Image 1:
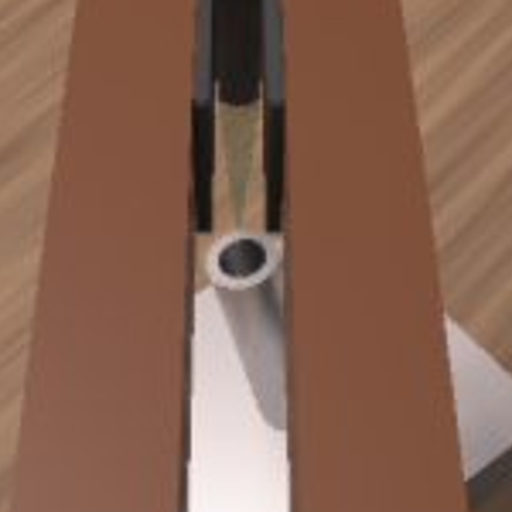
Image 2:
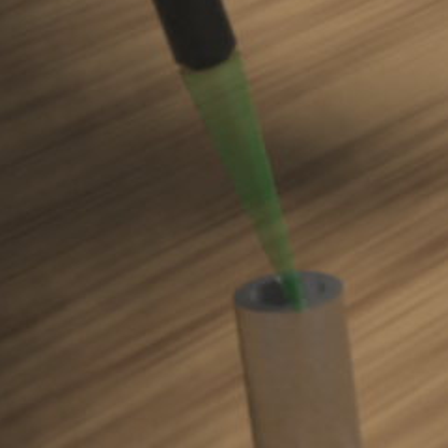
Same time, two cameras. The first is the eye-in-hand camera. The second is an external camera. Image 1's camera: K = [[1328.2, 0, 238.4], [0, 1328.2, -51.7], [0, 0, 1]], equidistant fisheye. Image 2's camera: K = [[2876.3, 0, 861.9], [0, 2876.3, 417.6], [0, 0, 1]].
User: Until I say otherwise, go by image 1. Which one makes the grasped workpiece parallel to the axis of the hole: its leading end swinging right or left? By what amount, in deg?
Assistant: 11° right
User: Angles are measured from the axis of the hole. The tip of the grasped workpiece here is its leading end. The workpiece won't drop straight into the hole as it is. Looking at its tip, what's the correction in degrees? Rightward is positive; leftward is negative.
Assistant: +11°
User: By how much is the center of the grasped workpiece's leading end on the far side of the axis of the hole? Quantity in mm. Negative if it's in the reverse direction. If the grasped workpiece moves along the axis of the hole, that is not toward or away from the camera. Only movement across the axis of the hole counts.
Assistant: 6
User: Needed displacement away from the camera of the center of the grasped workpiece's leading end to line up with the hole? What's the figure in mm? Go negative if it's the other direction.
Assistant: -6
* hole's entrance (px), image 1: (242, 258)
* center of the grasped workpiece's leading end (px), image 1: (238, 225)
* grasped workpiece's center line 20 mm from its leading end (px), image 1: (238, 129)
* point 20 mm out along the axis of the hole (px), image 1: (211, 166)
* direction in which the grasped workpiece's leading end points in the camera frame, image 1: [0.00, 0.79, 0.61]
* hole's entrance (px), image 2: (288, 291)
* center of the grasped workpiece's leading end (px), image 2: (300, 311)
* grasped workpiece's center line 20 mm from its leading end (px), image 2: (231, 122)
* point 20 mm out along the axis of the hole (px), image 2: (262, 94)
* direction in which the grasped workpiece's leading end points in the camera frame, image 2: [0.22, 0.85, 0.48]
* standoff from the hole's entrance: 0 mm
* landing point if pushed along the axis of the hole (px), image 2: (300, 313)
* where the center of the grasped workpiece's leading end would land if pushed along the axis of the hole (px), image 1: (239, 226)
